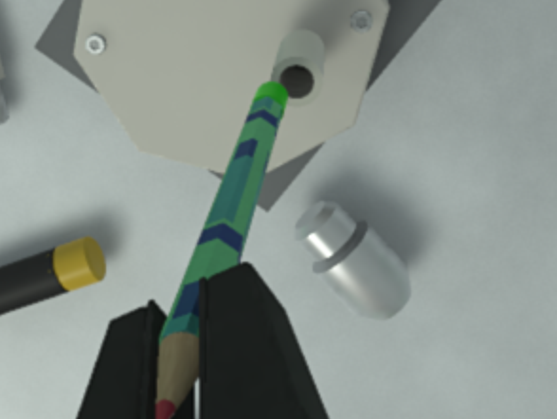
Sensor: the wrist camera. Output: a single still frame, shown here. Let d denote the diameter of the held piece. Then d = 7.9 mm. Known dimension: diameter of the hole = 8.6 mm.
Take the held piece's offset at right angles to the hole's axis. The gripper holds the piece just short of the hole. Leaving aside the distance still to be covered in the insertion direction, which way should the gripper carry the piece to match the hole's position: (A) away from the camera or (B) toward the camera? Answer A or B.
B

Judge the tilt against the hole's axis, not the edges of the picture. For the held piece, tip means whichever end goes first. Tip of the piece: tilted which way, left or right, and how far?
1.5° to the right

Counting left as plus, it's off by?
5 mm

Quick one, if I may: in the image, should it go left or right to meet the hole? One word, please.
right

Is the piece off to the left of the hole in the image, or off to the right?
It's off to the left.

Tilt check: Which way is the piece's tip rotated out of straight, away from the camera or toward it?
The tip is rotated 2.1° toward the camera.

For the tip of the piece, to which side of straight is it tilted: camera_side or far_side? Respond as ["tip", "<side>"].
["tip", "camera_side"]
